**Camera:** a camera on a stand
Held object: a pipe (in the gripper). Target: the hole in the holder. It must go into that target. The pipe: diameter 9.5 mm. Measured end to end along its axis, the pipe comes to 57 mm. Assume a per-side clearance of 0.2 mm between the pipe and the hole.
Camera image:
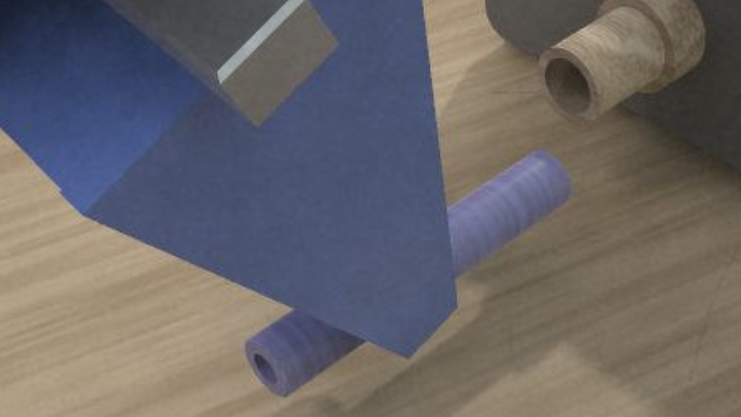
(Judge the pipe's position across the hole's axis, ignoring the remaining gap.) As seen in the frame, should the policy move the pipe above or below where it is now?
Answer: Above
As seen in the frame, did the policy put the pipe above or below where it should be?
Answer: Below
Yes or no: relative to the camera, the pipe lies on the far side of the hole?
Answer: Yes
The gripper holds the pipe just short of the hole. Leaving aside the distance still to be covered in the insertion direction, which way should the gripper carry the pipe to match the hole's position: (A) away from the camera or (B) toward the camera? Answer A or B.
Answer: B
